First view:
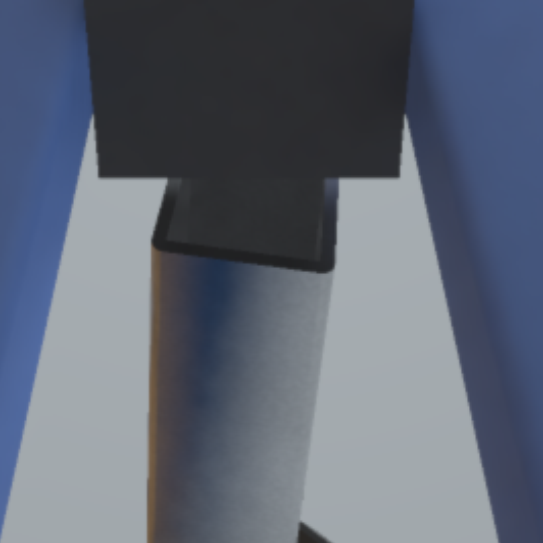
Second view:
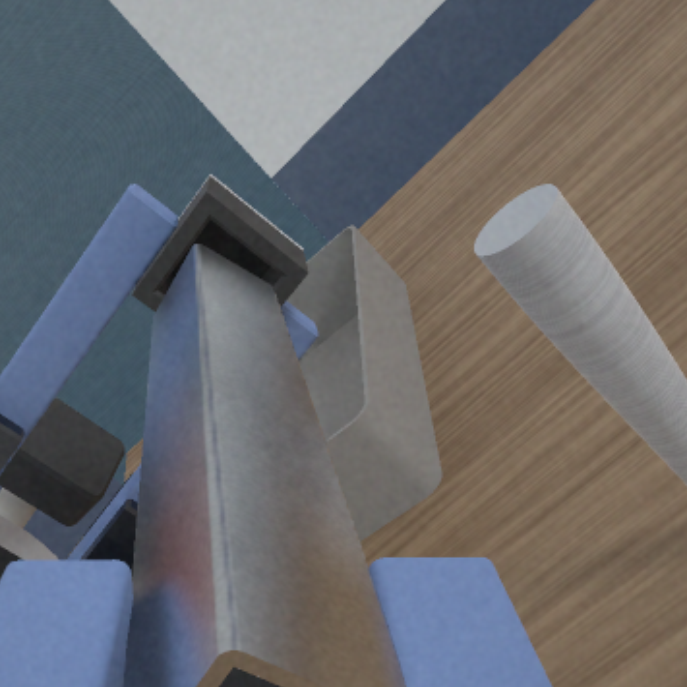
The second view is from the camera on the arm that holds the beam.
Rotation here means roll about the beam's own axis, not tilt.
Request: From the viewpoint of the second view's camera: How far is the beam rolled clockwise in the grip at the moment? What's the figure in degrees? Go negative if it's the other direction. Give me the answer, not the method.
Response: 31
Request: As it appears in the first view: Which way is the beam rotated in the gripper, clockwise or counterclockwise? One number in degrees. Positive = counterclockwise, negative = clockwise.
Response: 31
